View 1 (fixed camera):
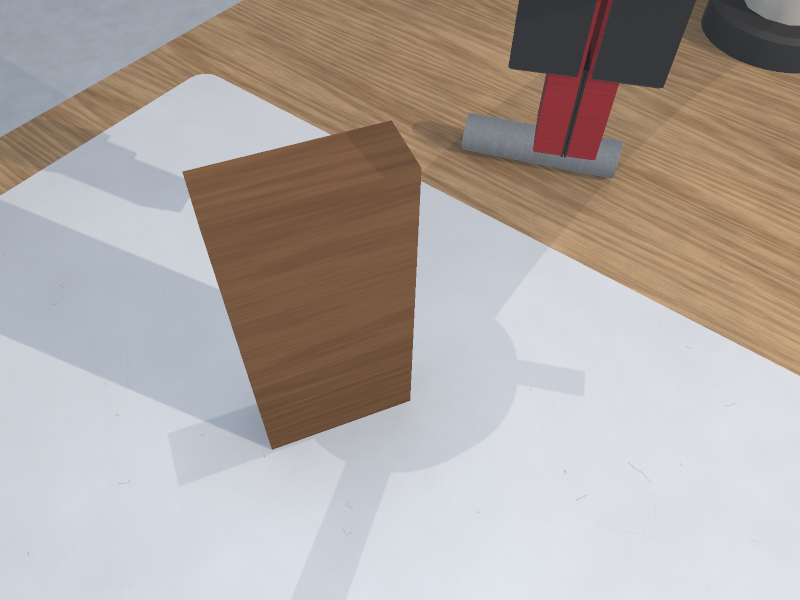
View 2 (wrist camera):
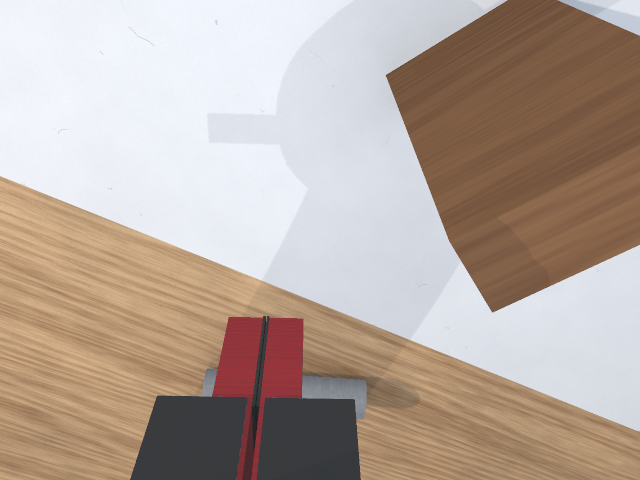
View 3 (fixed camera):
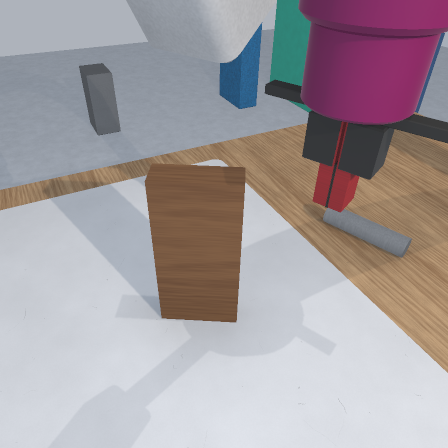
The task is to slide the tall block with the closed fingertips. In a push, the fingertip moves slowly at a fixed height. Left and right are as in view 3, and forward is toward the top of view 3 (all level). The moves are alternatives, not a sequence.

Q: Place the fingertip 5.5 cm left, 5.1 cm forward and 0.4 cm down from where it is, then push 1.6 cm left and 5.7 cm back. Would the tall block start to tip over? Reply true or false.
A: true

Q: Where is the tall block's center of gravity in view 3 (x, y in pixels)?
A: (198, 251)

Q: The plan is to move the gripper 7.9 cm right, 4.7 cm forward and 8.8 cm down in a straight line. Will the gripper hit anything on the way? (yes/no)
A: no

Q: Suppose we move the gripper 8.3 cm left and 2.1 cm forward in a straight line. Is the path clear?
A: No.
